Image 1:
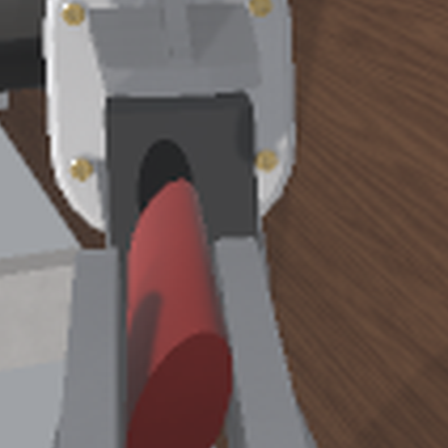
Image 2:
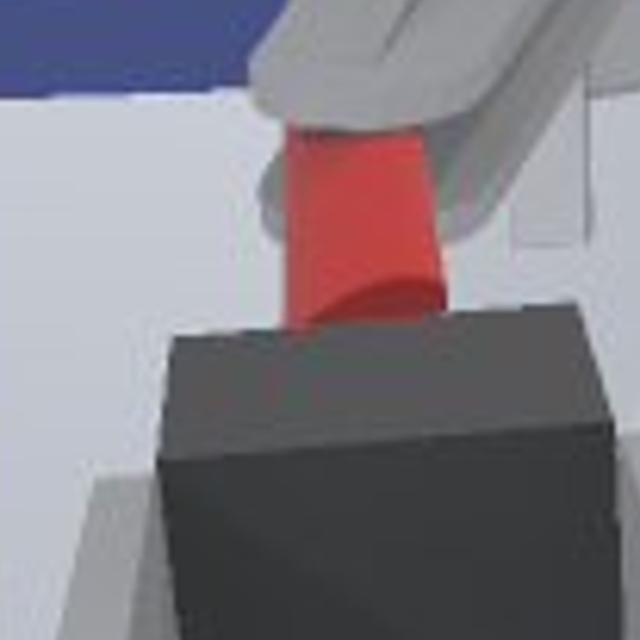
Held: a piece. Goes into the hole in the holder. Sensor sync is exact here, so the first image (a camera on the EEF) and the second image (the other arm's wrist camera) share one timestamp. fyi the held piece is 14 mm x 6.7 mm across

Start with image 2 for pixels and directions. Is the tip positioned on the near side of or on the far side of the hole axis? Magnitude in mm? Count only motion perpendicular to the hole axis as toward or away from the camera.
near side, 1 mm
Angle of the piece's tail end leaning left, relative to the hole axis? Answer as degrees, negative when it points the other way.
0
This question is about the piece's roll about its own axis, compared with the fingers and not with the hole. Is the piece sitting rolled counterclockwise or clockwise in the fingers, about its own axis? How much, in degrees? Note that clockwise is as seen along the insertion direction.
clockwise, 28°
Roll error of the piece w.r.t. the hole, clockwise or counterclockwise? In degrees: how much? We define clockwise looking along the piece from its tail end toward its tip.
clockwise, 26°
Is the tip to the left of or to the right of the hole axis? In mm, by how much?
right, 2 mm
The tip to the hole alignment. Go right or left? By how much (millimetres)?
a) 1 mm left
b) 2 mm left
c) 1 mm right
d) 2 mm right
b
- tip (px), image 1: (163, 234)
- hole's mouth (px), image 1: (166, 195)
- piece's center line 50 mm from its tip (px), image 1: (174, 360)
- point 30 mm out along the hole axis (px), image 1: (171, 248)
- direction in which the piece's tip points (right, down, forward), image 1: [-0.01, -0.11, 0.99]
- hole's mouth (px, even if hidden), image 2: (340, 419)
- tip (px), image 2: (364, 332)
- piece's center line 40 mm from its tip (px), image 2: (350, 158)
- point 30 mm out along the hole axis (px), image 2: (332, 259)
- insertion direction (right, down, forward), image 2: [0.01, 0.35, -0.94]
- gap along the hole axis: 13 mm
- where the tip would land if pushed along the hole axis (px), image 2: (370, 408)
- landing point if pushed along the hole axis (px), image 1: (162, 212)
